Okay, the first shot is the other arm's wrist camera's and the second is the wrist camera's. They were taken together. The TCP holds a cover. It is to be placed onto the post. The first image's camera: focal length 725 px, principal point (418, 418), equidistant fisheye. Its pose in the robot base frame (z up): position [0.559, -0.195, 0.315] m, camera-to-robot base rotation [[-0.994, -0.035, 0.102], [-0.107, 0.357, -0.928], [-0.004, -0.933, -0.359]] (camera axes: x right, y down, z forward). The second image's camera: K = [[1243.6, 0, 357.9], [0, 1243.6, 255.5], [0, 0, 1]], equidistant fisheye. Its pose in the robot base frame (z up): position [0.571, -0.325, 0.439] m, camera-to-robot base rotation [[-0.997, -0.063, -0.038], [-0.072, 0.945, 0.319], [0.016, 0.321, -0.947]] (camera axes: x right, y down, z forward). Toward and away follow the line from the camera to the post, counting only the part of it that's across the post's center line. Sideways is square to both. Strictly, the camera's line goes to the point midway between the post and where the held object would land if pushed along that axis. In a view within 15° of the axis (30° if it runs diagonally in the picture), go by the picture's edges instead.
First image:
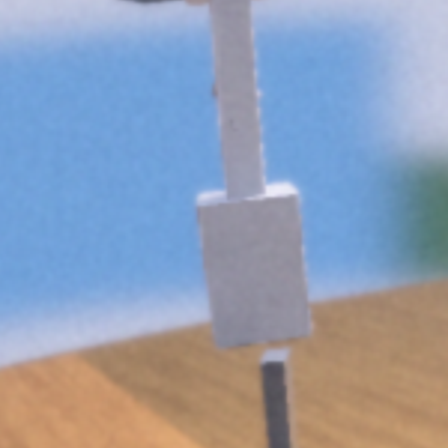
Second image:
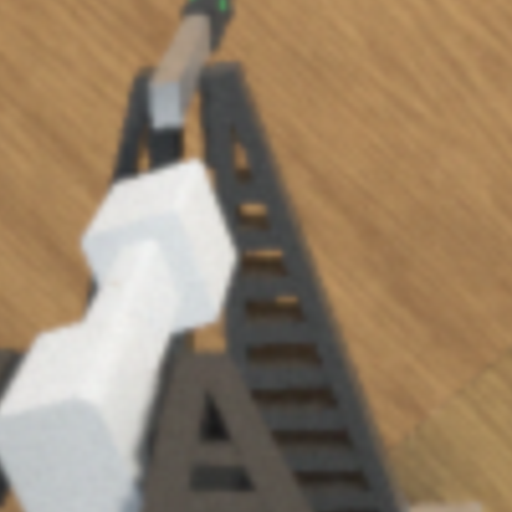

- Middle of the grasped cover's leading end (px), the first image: (260, 327)
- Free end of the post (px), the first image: (275, 355)
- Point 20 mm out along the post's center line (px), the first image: (266, 218)
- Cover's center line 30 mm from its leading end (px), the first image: (235, 85)
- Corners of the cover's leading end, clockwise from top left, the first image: (215, 319), (300, 307), (313, 337), (215, 351)
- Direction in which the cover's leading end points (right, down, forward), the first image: [0.05, 0.90, 0.42]
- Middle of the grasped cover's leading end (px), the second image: (174, 222)
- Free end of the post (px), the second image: (165, 104)
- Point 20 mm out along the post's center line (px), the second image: (143, 154)
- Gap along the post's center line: 0.8 cm
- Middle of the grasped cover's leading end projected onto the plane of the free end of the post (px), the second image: (182, 199)
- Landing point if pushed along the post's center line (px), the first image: (266, 388)
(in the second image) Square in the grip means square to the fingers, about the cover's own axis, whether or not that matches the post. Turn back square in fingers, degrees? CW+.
+18°
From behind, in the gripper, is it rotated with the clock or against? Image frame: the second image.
against
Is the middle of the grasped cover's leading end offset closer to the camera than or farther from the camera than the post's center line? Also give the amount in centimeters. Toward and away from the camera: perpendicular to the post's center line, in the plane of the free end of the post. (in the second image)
Farther, 1.1 cm
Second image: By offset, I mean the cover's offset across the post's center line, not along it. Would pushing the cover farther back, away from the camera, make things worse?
Yes
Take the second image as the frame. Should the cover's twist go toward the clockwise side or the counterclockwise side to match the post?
clockwise
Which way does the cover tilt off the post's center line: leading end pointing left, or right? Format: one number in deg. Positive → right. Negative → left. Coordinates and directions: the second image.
2
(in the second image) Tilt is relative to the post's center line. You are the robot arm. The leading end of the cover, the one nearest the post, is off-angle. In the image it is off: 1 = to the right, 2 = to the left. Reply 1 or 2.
1
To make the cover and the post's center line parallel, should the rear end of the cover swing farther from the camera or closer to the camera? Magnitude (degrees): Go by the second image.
Closer, 1°
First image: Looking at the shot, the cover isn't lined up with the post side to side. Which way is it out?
Left
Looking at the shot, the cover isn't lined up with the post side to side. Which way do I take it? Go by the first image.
Right
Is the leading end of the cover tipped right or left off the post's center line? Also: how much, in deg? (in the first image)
Right, 3°
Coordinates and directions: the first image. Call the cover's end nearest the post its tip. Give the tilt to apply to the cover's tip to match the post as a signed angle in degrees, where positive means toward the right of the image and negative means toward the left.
-3°
